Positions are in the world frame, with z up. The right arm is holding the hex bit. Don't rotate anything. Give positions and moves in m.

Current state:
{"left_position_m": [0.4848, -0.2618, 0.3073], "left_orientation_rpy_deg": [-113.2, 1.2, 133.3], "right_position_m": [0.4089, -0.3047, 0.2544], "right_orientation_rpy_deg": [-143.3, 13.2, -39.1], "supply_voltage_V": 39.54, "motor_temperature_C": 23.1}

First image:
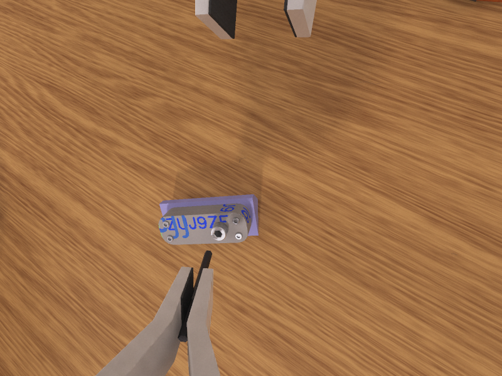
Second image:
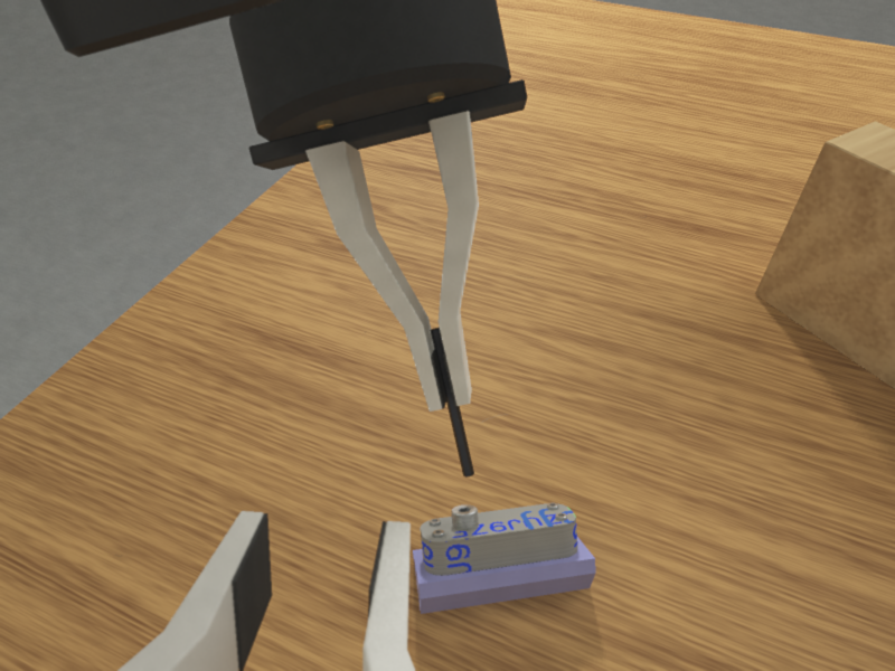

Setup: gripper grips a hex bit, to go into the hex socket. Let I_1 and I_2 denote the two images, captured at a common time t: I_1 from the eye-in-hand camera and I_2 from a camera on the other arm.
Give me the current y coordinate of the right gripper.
-0.3047 m
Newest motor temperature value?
23.1 C
